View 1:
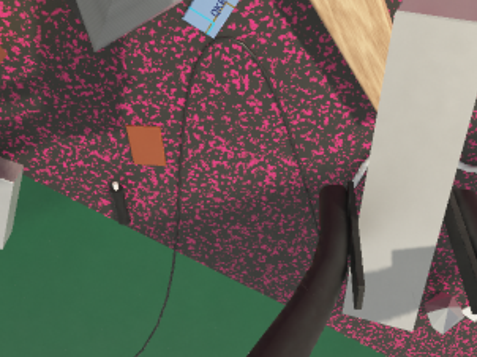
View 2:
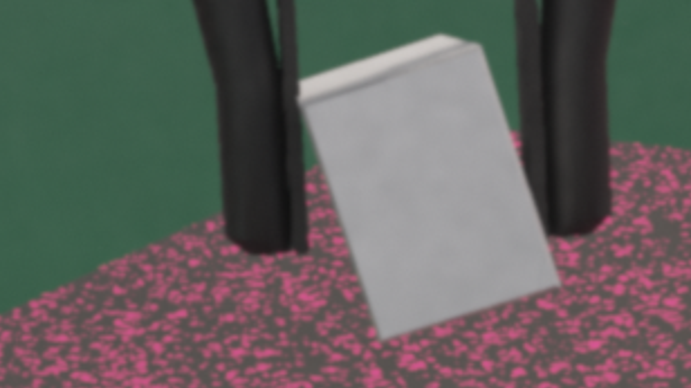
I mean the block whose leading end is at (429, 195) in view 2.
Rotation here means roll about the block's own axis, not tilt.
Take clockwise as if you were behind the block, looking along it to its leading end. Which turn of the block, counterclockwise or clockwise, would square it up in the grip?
counterclockwise
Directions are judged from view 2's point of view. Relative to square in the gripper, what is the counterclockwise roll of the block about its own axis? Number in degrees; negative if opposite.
15
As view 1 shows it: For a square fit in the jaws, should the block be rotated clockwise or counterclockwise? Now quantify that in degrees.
counterclockwise, 15°
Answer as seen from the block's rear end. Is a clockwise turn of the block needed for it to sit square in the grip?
no
